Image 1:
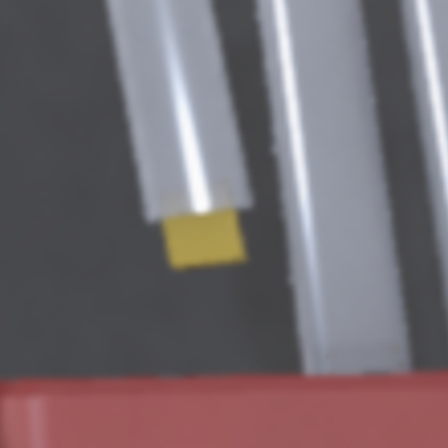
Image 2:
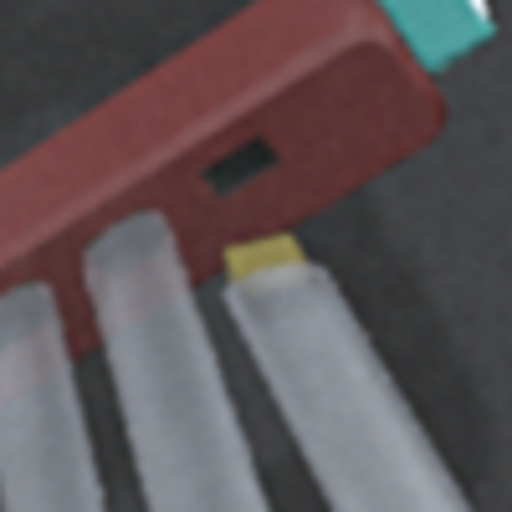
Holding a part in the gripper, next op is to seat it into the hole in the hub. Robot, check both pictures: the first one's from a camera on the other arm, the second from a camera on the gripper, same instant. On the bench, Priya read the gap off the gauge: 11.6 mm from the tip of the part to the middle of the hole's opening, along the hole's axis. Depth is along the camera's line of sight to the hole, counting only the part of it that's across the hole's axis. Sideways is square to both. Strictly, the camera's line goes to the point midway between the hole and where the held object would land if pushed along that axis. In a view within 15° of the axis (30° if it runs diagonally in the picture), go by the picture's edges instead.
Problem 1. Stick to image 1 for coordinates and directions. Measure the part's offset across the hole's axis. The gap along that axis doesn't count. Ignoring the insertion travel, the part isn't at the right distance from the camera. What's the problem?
It's too far from the camera.
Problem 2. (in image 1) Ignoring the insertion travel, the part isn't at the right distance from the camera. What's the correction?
Bring it closer to the camera.
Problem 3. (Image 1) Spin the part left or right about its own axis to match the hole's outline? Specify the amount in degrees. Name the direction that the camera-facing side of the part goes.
right, 26°
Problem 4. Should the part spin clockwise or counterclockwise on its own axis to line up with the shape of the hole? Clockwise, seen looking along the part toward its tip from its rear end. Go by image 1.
counterclockwise
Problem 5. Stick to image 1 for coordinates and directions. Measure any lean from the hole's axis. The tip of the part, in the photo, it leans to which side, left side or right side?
right
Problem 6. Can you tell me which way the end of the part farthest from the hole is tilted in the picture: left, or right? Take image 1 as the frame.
Left
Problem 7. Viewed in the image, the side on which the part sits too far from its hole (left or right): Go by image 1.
Right
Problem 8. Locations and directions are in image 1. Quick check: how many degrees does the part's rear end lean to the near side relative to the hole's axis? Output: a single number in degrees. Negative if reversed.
-3
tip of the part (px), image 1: (209, 264)
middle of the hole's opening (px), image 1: (204, 377)
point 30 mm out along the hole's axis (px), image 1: (174, 91)
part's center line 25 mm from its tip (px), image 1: (166, 43)
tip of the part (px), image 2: (258, 255)
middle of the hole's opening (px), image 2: (240, 167)
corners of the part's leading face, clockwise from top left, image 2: (223, 250), (289, 234), (292, 261), (227, 277)
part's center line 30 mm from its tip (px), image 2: (362, 443)
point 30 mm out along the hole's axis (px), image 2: (310, 329)
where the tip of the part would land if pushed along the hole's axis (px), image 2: (233, 197)
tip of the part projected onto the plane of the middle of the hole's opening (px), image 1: (221, 376)
